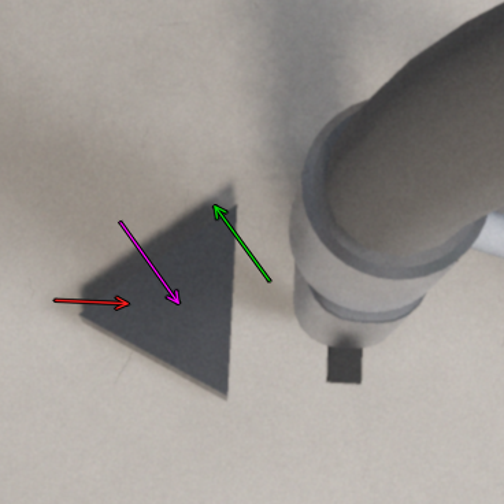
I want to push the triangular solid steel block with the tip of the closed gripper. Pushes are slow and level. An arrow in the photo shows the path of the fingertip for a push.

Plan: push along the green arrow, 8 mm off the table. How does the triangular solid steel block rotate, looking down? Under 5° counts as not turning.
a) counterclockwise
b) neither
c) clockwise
a

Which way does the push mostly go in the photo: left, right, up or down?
up

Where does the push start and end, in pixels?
From [269, 280] to [215, 206]
